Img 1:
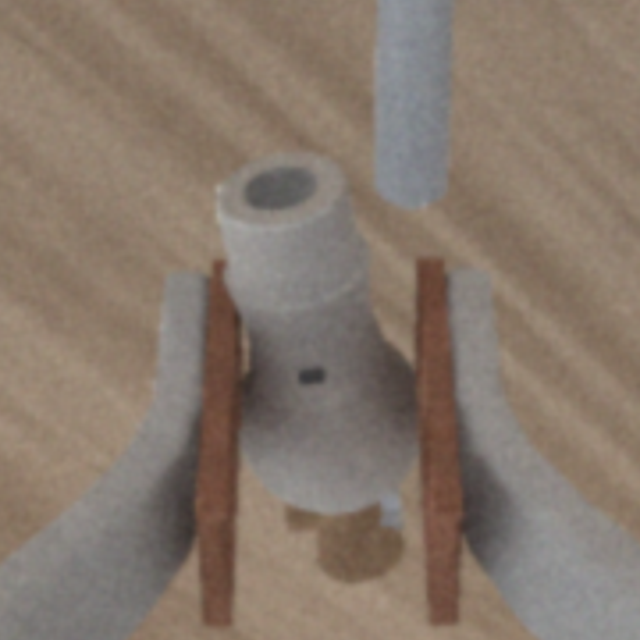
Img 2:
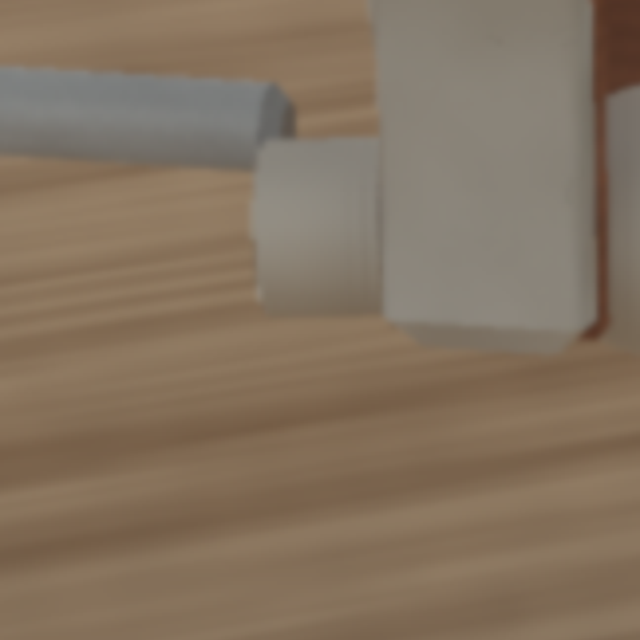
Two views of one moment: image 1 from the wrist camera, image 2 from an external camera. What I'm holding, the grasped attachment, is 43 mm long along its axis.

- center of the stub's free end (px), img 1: (411, 196)
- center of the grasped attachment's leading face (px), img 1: (280, 188)
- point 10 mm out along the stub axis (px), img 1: (409, 289)
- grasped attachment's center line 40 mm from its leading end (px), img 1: (355, 527)
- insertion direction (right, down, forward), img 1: [-0.02, -0.76, -0.64]
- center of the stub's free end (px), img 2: (289, 129)
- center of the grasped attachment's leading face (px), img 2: (265, 229)
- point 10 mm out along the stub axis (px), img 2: (435, 138)
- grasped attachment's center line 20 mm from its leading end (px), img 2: (577, 222)
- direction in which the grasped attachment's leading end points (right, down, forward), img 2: [-1.00, 0.02, 0.08]
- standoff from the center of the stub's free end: 2 mm
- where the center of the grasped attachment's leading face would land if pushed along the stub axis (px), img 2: (239, 227)
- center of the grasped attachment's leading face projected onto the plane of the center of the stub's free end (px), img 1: (280, 172)
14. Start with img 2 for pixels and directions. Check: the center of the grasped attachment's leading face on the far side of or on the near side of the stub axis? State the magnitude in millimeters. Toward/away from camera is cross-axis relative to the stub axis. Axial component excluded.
near side, 9 mm
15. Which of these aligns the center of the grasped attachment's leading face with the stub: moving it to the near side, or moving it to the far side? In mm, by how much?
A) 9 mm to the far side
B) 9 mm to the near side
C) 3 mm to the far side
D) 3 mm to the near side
A
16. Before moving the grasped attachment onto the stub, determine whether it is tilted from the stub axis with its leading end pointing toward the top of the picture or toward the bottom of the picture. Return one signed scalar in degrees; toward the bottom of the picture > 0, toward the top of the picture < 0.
5
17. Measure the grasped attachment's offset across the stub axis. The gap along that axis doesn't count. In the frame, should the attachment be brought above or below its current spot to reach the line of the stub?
Above
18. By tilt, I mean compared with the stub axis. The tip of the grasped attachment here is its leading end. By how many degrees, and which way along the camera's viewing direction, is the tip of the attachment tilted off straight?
8° toward the camera
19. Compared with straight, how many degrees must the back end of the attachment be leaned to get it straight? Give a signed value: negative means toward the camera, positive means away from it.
-8°
